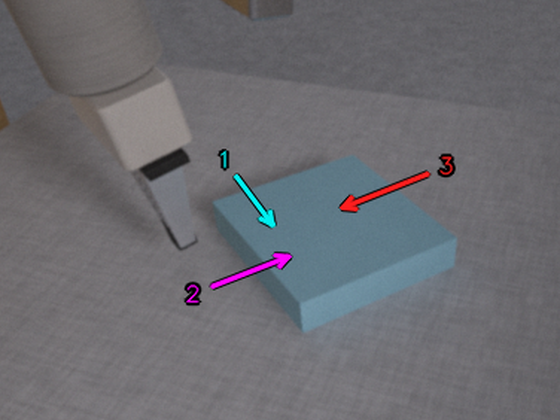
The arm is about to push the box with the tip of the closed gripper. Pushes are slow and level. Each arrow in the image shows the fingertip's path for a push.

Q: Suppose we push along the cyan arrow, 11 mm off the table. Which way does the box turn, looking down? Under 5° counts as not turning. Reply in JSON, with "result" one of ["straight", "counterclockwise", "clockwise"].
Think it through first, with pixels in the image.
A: The push goes from (236, 176) to (272, 224).
In the image, it goes mostly down.
The center of mass is at (330, 233).
The push's line passes left of the center of mass.
Pushing down, left of the center of mass, turns it counterclockwise.
Answer: {"result": "counterclockwise"}
